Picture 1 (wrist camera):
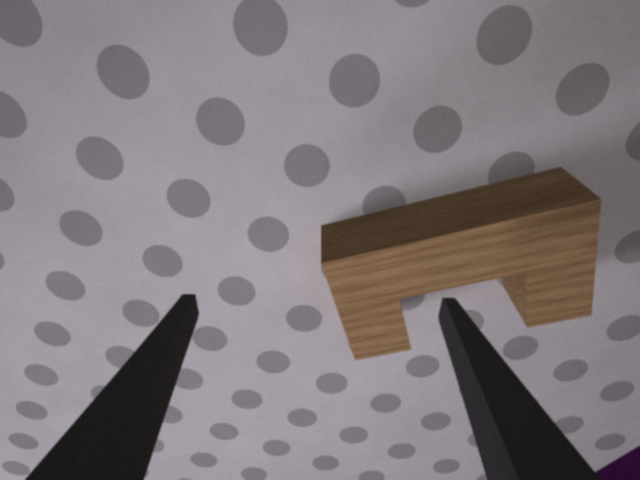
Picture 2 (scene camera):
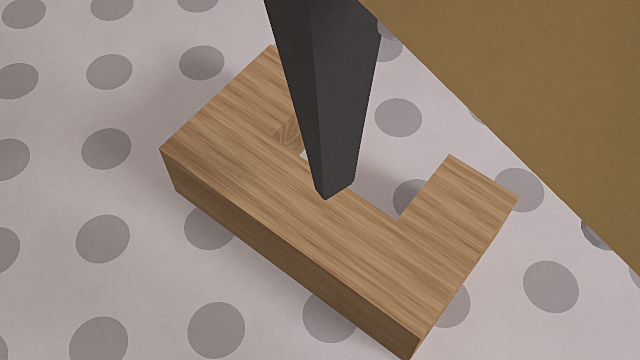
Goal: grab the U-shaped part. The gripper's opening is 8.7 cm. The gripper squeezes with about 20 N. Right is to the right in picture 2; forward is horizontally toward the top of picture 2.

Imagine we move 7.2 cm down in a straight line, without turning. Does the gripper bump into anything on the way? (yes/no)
yes
